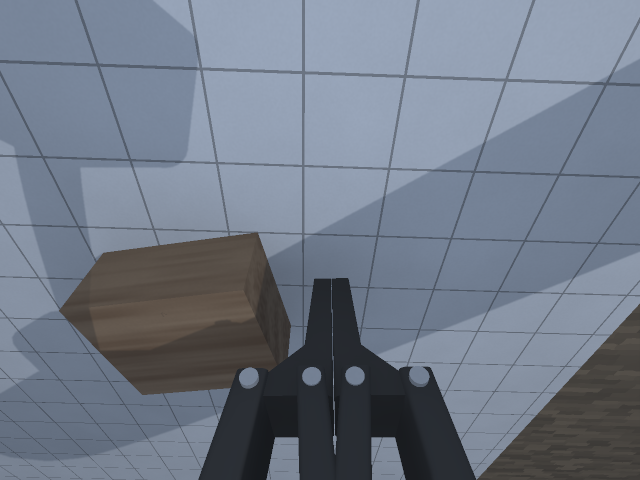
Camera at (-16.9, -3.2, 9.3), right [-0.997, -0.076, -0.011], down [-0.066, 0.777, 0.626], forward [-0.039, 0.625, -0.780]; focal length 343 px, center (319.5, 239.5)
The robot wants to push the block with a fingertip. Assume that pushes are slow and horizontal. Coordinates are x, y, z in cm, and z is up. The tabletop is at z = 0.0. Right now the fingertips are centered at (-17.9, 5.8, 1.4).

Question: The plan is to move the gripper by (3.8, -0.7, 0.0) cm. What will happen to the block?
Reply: It slides, and turns counterclockwise by about 15° (seen from above).
